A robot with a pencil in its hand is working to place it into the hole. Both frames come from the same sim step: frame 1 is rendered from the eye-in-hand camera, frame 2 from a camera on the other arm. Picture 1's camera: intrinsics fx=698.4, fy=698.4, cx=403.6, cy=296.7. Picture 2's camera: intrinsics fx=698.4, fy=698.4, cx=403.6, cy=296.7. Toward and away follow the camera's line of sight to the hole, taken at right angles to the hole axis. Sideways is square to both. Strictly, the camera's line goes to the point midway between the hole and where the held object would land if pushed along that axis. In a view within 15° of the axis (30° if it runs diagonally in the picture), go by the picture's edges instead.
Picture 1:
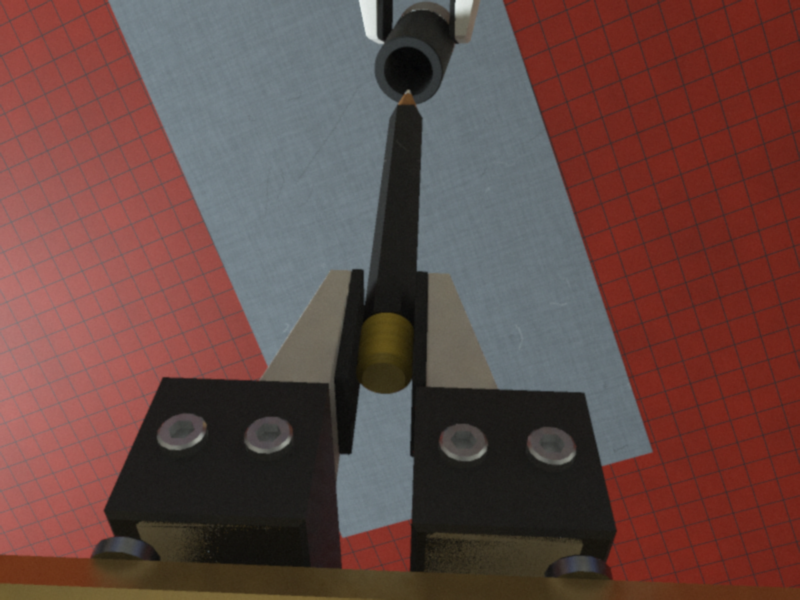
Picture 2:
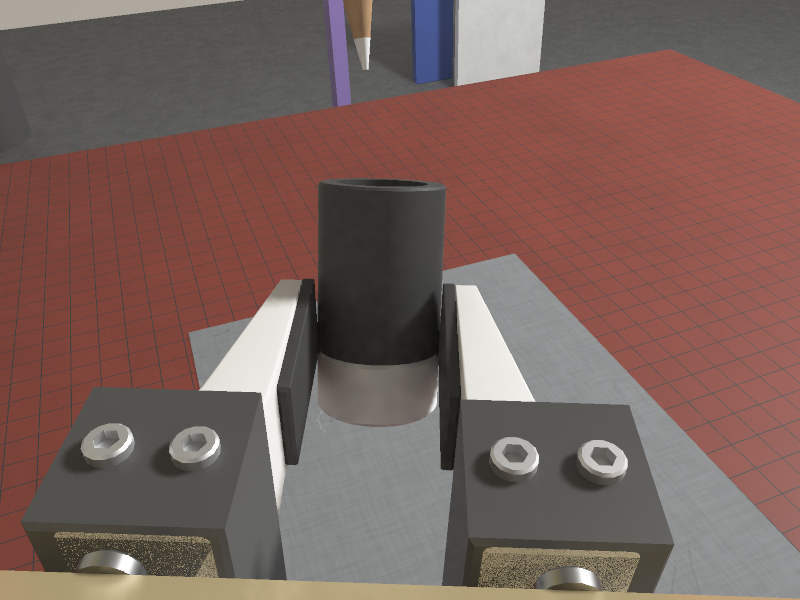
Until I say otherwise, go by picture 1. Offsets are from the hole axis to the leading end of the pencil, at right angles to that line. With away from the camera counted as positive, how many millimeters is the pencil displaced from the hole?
-1.8 mm
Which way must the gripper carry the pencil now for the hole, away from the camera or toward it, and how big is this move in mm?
Away from the camera, 1.8 mm.
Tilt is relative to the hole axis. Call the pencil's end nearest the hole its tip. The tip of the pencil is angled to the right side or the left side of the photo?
It is angled to the left side.
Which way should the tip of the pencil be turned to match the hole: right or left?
Right
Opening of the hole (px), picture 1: (408, 71)
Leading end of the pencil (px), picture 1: (408, 91)
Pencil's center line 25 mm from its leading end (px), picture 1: (404, 132)
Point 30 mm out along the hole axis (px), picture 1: (387, 114)
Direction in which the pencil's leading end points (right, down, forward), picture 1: [0.04, -0.61, 0.79]
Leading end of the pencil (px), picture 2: (365, 69)
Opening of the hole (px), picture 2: (382, 182)
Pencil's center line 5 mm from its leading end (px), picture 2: (361, 33)
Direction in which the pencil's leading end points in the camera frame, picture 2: [0.10, 0.97, 0.22]
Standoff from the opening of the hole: 16.2 mm
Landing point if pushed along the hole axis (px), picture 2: (363, 182)
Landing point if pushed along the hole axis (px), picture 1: (418, 69)
